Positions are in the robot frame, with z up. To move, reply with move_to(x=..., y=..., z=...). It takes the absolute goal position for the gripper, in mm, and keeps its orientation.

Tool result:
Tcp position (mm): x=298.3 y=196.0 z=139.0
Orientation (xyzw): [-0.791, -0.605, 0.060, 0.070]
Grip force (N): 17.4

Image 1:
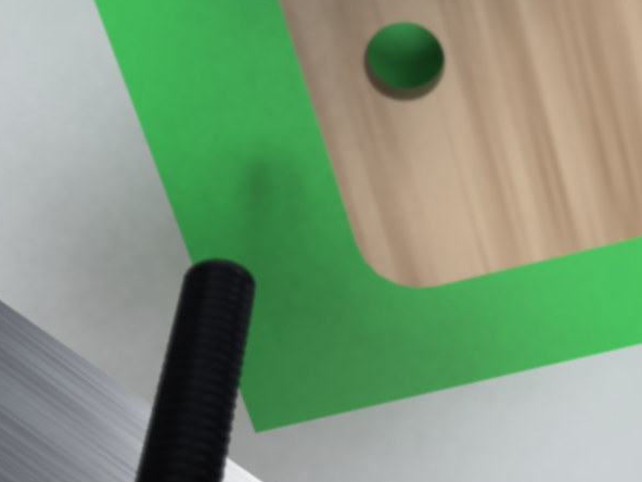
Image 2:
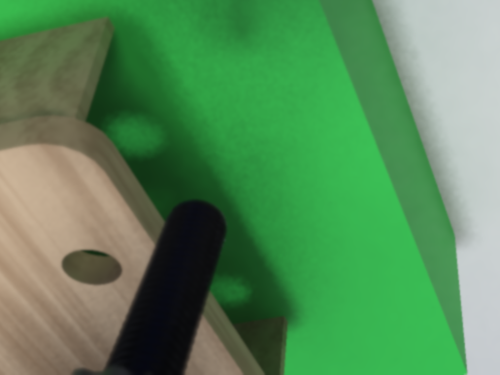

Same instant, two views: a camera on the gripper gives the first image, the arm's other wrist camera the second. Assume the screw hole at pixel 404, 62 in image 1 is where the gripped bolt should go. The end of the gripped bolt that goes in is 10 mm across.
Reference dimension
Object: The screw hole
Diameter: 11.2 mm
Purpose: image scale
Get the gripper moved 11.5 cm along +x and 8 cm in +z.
move_to(x=413.3, y=196.0, z=219.0)
